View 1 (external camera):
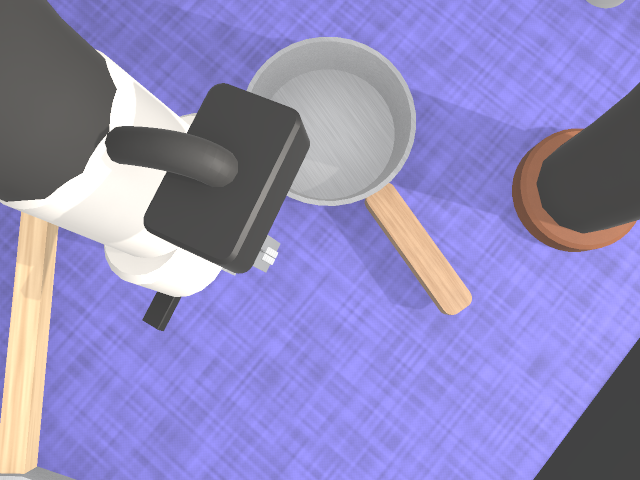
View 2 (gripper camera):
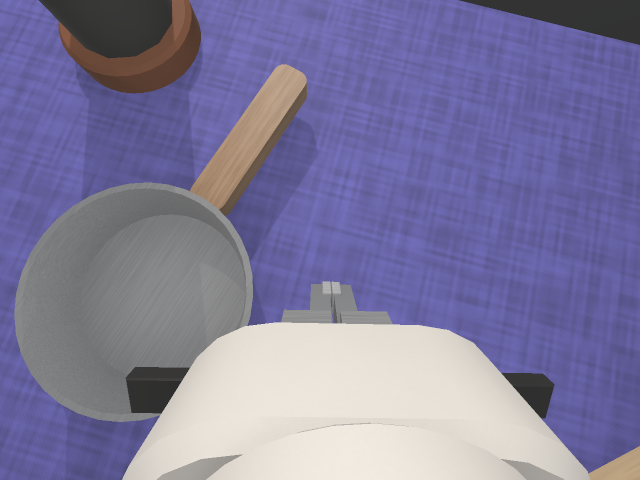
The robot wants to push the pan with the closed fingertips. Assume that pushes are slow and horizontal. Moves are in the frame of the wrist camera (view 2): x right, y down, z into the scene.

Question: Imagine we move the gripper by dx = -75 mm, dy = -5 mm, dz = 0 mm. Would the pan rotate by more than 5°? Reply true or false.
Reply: false

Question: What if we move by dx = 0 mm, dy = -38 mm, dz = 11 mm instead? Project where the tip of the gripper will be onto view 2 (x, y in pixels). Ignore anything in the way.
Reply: [329, 227]

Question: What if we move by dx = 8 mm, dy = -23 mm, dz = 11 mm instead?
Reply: [342, 251]

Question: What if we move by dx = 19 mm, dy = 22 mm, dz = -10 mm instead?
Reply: [366, 334]
